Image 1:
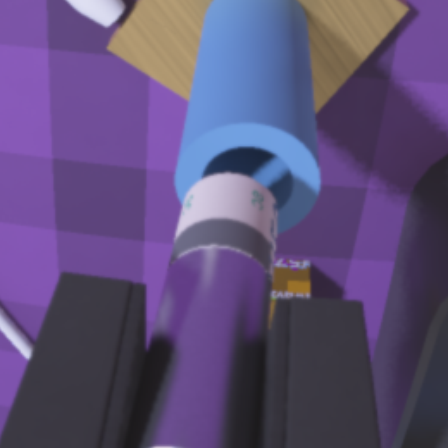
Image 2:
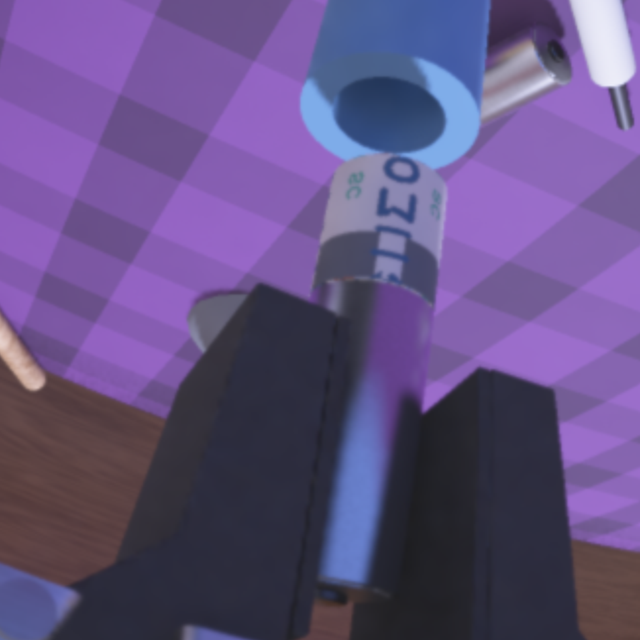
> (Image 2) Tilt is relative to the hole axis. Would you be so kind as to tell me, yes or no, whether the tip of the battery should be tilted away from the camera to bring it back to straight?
Yes

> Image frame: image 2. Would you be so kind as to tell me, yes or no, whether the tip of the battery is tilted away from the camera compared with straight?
No

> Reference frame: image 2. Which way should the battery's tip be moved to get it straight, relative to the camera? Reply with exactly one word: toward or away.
away

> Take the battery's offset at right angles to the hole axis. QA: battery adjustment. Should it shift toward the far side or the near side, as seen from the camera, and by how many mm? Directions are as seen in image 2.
Near side, 2.3 mm

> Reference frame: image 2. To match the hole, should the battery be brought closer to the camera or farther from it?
Closer

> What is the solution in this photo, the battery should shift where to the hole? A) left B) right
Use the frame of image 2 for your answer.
A

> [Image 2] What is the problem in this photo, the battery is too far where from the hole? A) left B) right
B
